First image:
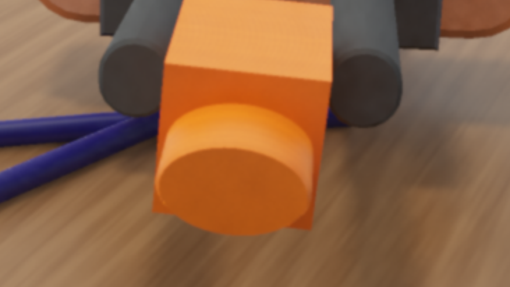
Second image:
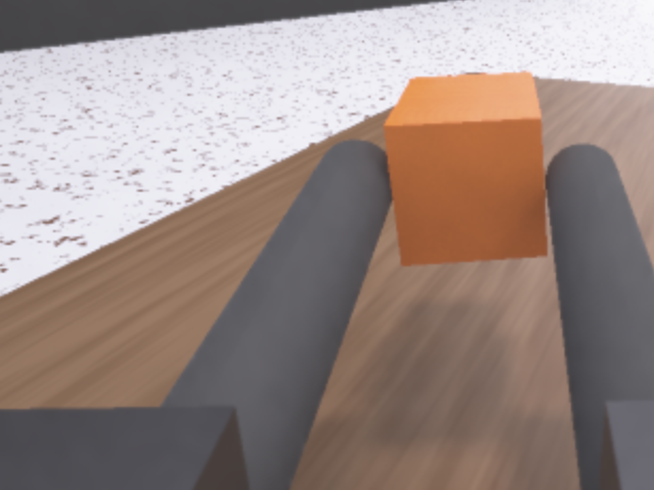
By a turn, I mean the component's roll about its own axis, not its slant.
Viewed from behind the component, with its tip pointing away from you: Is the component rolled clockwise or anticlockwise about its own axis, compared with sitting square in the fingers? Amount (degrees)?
Anticlockwise, 4 degrees
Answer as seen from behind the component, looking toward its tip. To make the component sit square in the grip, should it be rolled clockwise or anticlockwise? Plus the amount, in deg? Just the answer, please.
Clockwise, 4 degrees
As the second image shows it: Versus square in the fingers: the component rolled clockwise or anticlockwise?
Anticlockwise
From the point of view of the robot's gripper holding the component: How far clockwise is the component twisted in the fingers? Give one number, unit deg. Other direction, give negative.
-4
